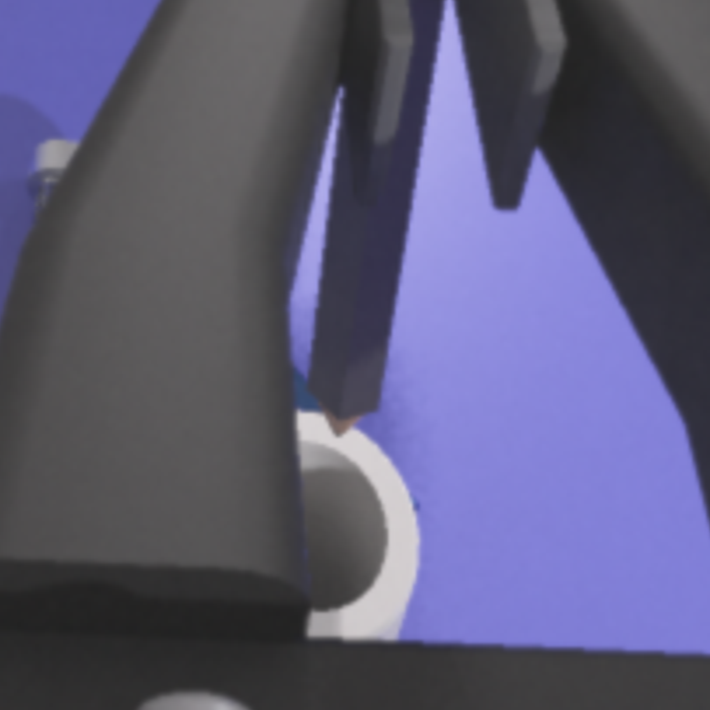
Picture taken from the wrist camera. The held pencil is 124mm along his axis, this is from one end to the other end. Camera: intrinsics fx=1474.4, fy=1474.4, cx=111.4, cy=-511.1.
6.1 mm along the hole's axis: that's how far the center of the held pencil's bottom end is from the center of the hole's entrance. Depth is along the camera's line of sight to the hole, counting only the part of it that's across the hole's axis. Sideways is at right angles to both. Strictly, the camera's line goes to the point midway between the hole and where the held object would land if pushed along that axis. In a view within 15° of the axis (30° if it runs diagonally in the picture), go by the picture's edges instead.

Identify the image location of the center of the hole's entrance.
(311, 522)
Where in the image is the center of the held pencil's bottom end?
(337, 433)
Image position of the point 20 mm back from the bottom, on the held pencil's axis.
(353, 318)
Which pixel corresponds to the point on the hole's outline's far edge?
(328, 446)
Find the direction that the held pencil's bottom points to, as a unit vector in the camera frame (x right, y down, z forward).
[0.01, 0.86, 0.52]
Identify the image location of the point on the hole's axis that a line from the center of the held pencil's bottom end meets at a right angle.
(318, 492)
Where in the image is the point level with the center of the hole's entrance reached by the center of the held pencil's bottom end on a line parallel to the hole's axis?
(330, 464)
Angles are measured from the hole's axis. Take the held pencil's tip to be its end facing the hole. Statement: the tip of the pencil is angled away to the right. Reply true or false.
true
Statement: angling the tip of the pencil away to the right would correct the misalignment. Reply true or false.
false
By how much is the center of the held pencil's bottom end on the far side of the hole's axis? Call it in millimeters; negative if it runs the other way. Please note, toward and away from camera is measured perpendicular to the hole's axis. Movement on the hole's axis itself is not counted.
5.8
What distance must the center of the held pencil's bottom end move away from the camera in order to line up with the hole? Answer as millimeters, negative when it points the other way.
-5.8
